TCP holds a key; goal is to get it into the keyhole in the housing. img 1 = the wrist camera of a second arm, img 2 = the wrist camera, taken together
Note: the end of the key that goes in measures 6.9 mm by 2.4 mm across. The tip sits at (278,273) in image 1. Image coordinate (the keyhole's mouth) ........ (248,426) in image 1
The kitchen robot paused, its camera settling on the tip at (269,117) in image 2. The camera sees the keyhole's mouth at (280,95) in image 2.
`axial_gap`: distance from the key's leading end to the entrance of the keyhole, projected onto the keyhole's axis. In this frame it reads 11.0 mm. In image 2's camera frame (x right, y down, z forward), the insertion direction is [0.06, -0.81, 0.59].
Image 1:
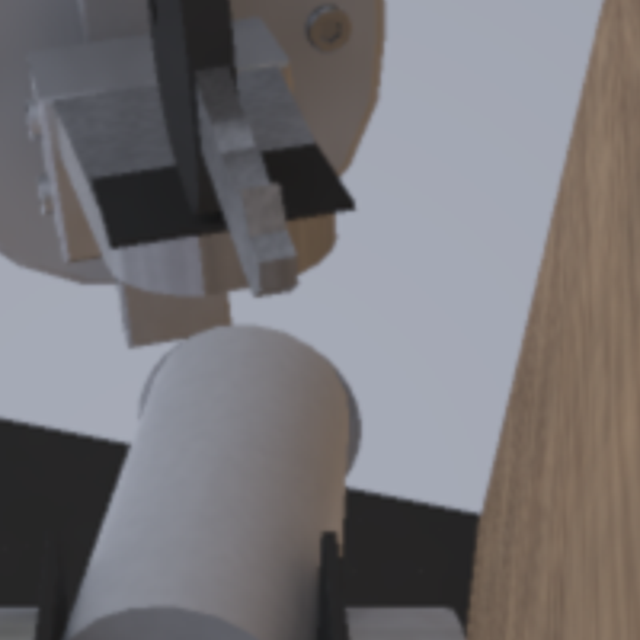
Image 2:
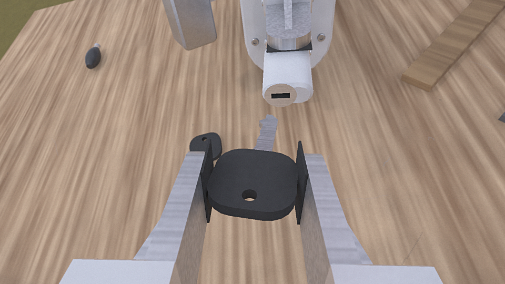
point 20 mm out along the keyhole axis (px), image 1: (288,269)
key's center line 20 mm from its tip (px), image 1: (221,123)
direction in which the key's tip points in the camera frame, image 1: [0.16, 0.64, -0.75]
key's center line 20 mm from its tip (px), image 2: (261,149)
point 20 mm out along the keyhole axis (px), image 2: (280,135)
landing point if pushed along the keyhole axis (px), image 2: (269,96)
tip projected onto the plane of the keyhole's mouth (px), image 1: (255,362)
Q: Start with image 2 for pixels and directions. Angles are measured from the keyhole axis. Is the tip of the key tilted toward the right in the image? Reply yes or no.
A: yes
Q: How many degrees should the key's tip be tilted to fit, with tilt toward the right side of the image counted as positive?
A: -6°
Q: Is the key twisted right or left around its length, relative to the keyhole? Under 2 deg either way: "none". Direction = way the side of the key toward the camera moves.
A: right
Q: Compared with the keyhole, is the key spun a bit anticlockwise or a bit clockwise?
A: clockwise
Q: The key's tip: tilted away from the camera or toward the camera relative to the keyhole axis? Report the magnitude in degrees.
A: away, 18 deg
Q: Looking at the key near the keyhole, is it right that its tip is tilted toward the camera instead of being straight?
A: No
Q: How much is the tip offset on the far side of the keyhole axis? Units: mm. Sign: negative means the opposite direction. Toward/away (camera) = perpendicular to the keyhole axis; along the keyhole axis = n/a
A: +0.5
